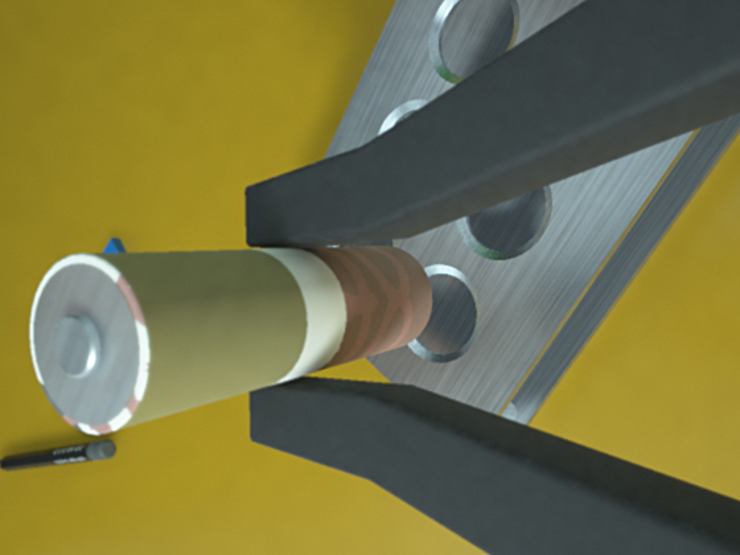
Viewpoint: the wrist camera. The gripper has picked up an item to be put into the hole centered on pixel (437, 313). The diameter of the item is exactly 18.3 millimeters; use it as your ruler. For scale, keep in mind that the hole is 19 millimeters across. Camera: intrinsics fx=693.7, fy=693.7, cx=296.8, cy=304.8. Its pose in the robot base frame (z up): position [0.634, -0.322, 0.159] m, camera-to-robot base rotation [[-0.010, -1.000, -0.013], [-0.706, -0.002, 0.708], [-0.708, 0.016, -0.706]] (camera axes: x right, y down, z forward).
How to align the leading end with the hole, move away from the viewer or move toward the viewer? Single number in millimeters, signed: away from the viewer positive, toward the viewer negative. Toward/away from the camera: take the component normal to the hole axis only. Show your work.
Leading end at [385, 297], hole at [437, 313]
Gap along the axis ≈ 38.5 mm
Pushed straight in, it lands at [495, 296]
Its miss has a component of 58.4 px toward the viewer
Scale that way ≈ 3.92 px/mm
Offset = 58.4 / 3.92 = 14.9 mm
Final answer: 14.9
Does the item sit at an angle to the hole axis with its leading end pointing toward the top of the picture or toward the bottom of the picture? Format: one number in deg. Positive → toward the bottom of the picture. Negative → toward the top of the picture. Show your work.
Leading end at [385, 297]
50 mm back along its center line: [186, 328]
If it were straight, that would be at [139, 300]
The difference has a component of 29.2 px toward the bottom of the picture
At about 8.19 px/mm, that's 29.2 / 8.19 = 3.6 mm
Its rear end leans asin(3.6 / 50) = 4° that way, so its leading end points toward the top of the picture
Final answer: -4
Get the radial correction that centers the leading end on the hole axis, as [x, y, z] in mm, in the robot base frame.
[-4.1, 14.8, 0.0]
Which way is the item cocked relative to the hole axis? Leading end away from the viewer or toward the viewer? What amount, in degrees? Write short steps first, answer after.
If it were straight, the item would be seen about 38° from end-on
It's seen about 28° from end-on
Its rear end leans 38 - 28 = 10° toward the viewer, so its leading end points away from the viewer
Final answer: away, 10 degrees
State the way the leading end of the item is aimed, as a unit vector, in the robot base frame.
[0.07, 0.17, -0.98]
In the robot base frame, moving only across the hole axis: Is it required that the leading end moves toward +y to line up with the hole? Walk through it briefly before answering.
Move toward the bottom of the picture ≈ 3.6 mm, along [-1.00, -0.03, 0.00]
Move away from the viewer ≈ 14.9 mm, along [-0.03, 1.00, 0.00]
y: 3.6 × -0.03 + 14.9 × 1.0 = 14.8 mm
Final answer: yes
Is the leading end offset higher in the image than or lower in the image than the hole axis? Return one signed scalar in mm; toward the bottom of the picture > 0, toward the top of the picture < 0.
-3.6
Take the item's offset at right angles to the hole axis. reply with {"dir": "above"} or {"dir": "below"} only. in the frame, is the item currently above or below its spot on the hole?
{"dir": "above"}
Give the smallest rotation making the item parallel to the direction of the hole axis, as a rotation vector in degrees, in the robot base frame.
[-10, 4, 0]
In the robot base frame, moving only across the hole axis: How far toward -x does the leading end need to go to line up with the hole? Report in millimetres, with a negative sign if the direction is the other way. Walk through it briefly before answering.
Move toward the bottom of the picture ≈ 3.6 mm, along [-1.00, -0.03, 0.00]
Move away from the viewer ≈ 14.9 mm, along [-0.03, 1.00, 0.00]
x: 3.6 × -1.0 + 14.9 × -0.03 = -4.0 mm
Final answer: 4.0
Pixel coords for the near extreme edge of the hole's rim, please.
[473, 313]
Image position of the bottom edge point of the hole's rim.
[438, 354]
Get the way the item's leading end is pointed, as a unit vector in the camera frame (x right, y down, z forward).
[0.57, -0.08, 0.82]
